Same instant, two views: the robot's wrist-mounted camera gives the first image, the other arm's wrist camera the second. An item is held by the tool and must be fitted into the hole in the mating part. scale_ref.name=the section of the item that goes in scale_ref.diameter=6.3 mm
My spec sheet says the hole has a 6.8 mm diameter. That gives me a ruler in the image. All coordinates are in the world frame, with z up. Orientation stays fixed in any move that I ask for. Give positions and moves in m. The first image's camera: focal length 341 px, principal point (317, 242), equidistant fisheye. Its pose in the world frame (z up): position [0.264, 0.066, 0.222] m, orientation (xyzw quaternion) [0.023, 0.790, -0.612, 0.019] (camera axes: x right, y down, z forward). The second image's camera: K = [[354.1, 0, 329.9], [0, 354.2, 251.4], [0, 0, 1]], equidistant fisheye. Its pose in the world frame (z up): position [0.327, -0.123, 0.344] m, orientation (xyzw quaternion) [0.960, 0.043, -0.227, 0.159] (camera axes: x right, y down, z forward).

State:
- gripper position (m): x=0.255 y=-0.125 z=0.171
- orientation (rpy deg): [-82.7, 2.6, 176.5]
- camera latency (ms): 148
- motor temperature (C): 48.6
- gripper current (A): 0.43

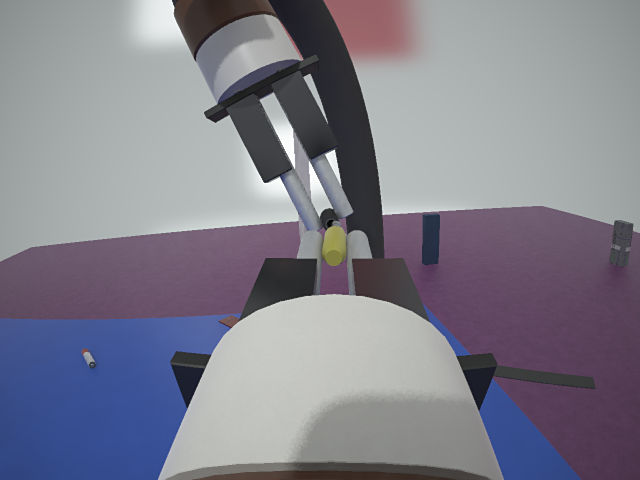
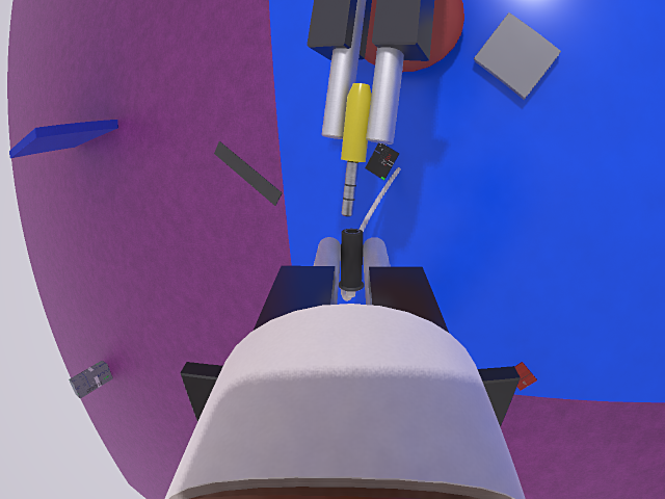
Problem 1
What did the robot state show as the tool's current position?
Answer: x=0.255 y=-0.125 z=0.171
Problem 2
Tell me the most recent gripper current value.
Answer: 0.43 A
